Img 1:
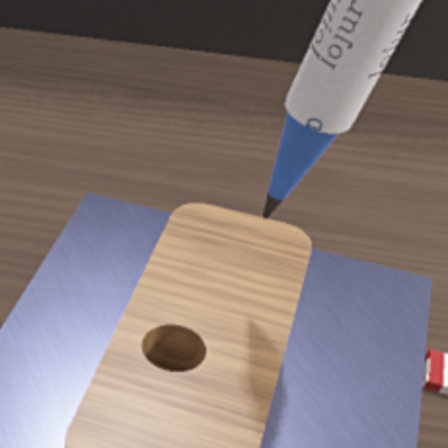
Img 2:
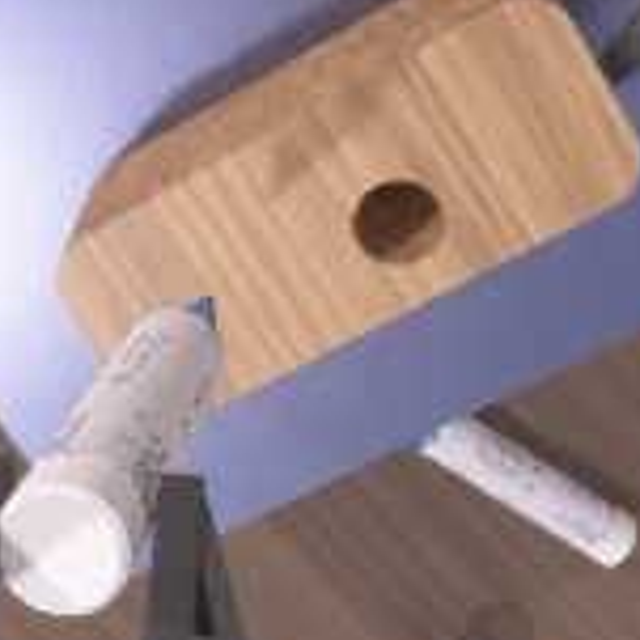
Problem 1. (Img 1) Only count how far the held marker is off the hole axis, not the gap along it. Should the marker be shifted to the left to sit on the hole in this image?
Yes
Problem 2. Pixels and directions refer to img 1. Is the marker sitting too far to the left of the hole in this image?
No
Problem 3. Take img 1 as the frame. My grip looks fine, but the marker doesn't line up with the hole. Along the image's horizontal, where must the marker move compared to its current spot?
To the left of it.
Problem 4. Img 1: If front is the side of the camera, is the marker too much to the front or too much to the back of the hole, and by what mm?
Too much to the back, 29.3 mm.
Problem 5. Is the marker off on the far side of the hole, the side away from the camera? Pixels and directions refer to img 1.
Yes
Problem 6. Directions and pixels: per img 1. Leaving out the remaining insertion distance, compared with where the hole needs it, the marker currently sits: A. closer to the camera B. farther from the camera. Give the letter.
B
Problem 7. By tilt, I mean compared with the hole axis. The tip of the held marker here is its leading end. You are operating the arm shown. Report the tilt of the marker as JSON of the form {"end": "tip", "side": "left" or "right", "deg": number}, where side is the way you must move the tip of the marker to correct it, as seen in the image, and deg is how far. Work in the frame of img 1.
{"end": "tip", "side": "right", "deg": 10}
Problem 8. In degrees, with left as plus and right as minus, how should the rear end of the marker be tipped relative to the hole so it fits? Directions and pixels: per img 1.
+10°
